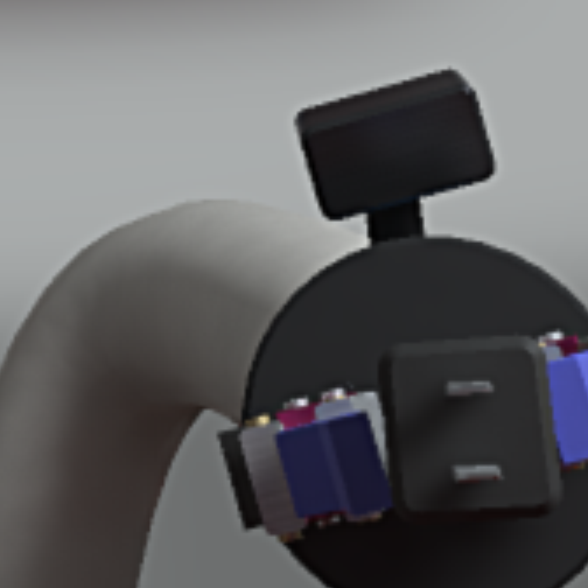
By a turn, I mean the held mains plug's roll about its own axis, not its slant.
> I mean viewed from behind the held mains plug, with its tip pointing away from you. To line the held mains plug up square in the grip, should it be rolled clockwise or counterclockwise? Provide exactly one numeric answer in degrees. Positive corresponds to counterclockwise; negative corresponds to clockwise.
-10
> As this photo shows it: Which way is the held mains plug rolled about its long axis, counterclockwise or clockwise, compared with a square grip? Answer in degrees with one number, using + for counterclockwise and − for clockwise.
-10
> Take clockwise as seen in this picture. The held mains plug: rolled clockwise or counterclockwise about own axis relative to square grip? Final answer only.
Clockwise
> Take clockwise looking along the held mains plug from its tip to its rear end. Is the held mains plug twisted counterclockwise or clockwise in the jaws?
Clockwise
